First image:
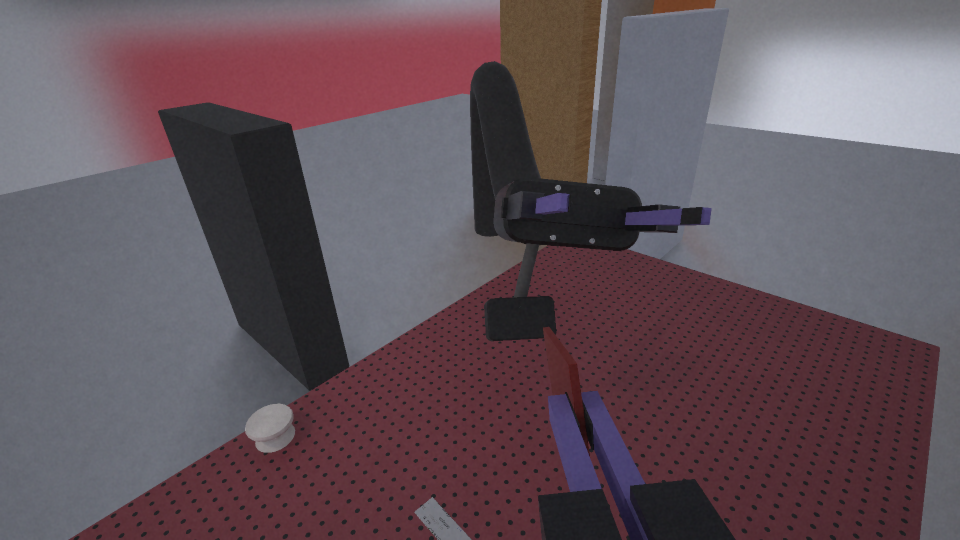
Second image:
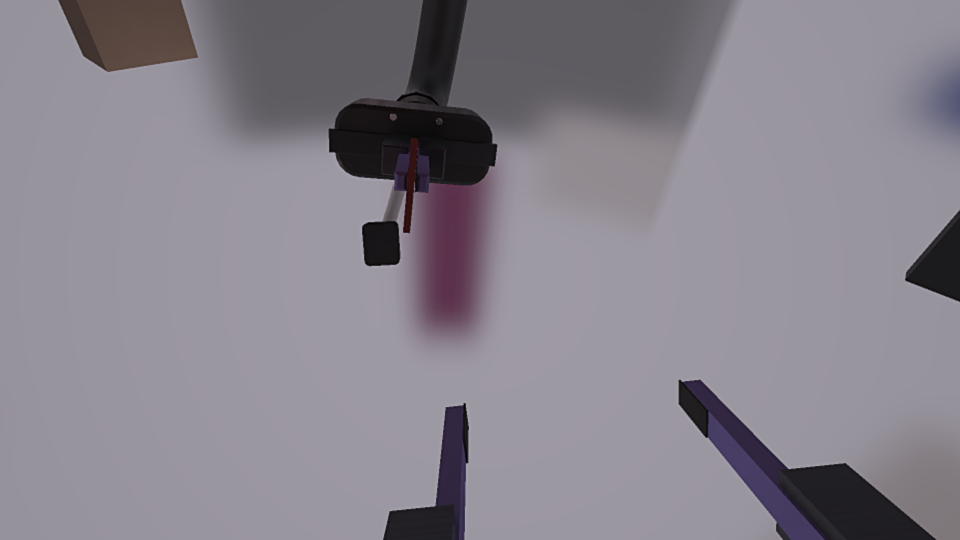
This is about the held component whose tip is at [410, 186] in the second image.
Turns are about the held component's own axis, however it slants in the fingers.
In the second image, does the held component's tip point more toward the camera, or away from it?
Toward

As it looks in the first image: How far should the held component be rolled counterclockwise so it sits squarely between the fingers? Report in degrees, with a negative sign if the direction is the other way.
-2
